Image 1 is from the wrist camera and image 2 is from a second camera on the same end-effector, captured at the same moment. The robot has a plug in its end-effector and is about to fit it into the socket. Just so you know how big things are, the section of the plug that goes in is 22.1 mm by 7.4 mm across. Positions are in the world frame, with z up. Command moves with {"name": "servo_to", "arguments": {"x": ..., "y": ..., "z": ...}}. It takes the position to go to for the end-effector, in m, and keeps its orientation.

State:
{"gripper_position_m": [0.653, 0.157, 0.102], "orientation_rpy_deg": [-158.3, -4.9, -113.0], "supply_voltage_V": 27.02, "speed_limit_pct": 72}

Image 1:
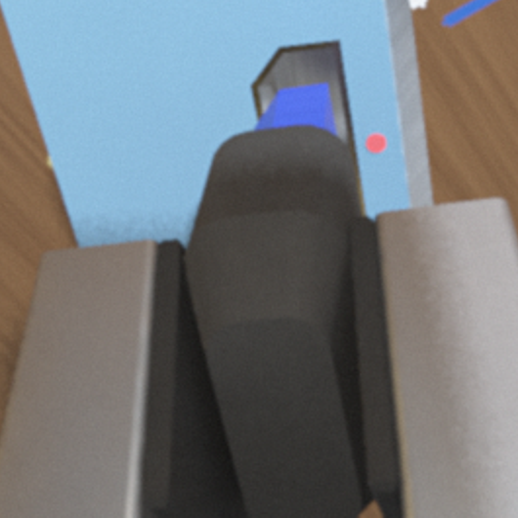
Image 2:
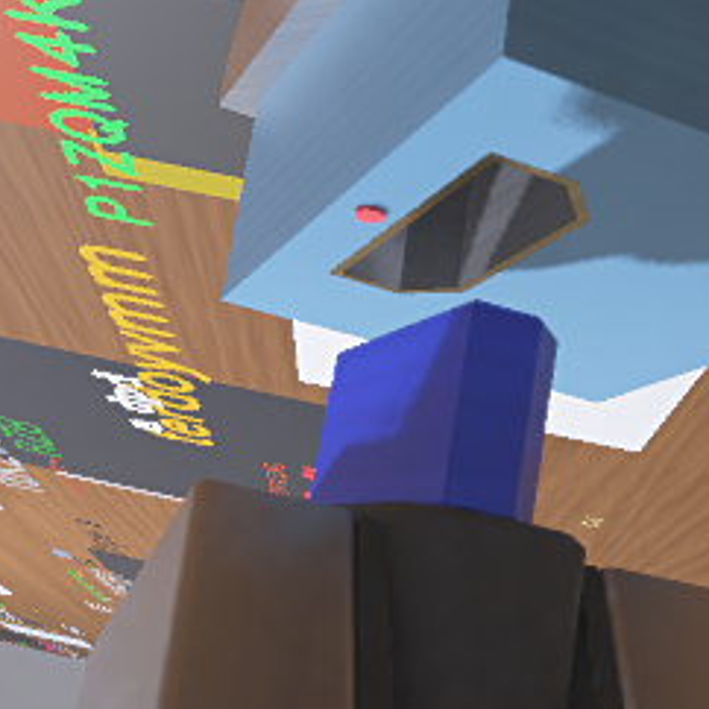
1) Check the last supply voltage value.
27.02 V

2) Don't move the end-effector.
{"name": "servo_to", "arguments": {"x": 0.653, "y": 0.157, "z": 0.102}}
